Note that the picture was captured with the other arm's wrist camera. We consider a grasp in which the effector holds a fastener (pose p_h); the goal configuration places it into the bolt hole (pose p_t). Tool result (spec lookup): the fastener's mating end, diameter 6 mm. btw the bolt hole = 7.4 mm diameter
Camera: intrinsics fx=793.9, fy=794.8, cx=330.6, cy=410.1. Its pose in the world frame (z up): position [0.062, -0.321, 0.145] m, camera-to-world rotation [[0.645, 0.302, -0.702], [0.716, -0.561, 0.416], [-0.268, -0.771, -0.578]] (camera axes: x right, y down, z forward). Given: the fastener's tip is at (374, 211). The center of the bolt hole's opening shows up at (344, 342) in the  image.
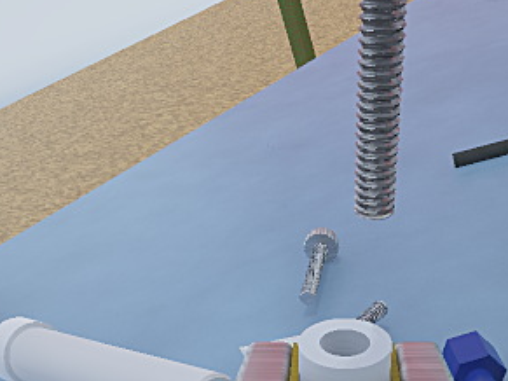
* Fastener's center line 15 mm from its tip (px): (378, 106)
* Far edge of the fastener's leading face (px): (374, 202)
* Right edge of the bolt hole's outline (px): (370, 343)
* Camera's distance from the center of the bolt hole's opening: 11.6 cm
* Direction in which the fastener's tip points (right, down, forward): [-0.01, 0.76, 0.65]
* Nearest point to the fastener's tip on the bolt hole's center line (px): (346, 242)
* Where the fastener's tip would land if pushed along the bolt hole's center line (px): (370, 307)
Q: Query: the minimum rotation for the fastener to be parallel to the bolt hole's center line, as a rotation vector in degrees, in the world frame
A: [-2, -3, 1]
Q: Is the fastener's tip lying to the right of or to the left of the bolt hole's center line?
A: Right
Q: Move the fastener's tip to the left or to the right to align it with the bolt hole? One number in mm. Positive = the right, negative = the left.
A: -3.7
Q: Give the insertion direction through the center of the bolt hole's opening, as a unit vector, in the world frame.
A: [-0.18, -0.20, -0.96]
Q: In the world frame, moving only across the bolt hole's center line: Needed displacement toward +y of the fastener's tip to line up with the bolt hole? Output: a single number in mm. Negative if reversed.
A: -9.8
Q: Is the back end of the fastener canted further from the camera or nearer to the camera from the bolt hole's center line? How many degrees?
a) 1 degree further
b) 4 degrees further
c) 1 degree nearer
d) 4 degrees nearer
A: d
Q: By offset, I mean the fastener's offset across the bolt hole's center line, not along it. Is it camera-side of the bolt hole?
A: No.
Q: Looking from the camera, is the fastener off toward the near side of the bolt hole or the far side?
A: Far side
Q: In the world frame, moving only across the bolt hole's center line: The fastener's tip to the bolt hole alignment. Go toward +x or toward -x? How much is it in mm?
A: 4.9 mm +x
